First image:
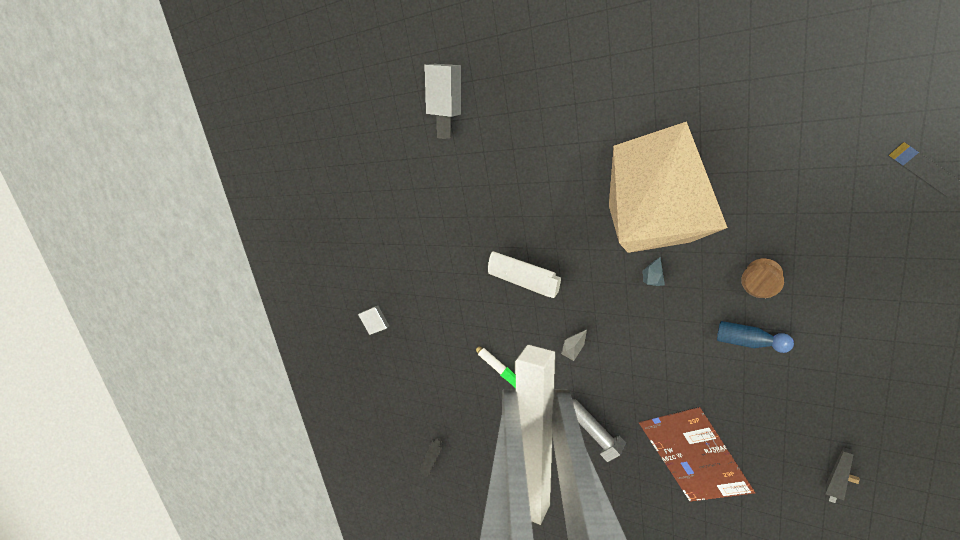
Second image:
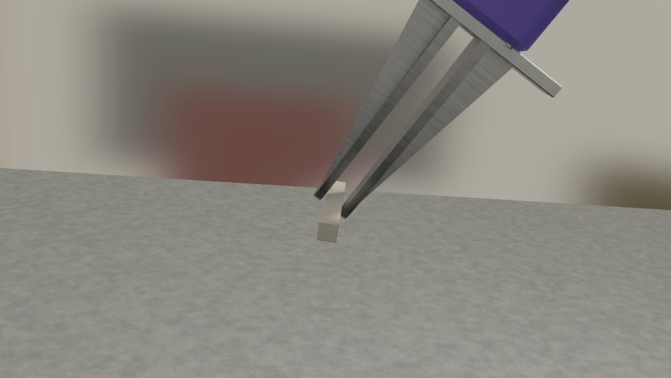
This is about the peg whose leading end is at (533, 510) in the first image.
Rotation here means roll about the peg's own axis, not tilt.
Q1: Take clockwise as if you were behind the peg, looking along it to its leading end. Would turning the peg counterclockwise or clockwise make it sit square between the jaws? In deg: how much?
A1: 28° counterclockwise
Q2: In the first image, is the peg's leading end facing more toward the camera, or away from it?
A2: Away
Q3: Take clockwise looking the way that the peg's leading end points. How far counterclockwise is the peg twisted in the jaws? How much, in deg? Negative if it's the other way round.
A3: -28
